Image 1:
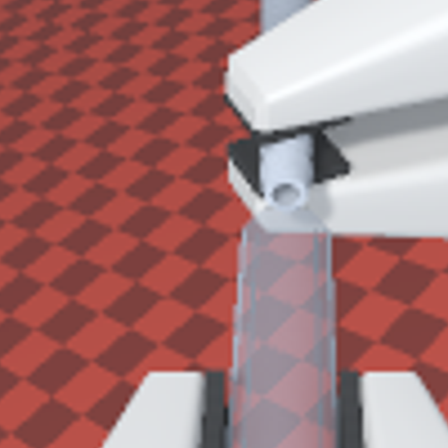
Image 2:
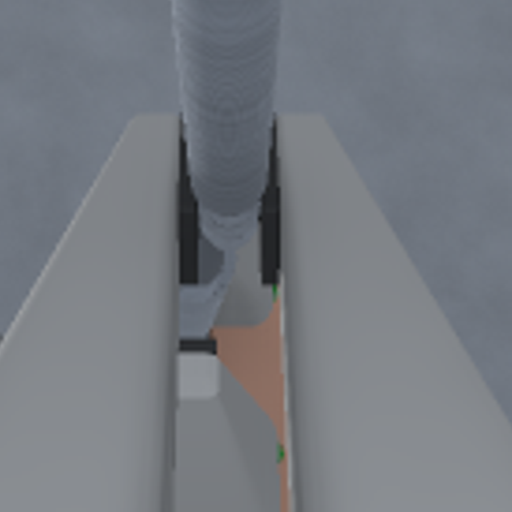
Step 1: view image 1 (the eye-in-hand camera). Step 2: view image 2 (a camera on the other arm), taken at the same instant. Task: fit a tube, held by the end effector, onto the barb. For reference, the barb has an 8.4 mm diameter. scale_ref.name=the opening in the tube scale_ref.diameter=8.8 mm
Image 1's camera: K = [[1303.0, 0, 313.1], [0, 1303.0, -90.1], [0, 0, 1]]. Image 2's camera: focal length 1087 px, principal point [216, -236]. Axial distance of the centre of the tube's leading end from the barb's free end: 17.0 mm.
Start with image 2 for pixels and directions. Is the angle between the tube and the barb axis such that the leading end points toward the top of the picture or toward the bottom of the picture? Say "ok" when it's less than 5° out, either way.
ok

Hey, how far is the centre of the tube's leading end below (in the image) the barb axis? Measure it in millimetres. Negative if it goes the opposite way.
0.1

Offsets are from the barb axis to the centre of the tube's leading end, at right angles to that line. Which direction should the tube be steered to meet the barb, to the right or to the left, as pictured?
It should be steered to the right.

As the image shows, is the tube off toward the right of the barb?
No

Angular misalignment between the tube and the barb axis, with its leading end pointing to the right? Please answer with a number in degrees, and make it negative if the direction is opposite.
5

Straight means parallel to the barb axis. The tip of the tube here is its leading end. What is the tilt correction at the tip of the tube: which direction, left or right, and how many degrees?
Left, 5°
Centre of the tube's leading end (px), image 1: [286, 242]
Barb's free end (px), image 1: [285, 194]
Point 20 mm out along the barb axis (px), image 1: [285, 285]
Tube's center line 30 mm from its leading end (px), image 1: [283, 393]
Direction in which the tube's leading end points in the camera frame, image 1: [-0.01, -0.35, 0.94]
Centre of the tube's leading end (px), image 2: [196, 255]
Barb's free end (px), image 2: [229, 226]
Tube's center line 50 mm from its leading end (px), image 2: [179, 315]
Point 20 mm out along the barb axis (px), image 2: [229, 259]
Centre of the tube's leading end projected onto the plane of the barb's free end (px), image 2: [193, 227]
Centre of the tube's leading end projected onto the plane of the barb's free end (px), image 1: [286, 167]
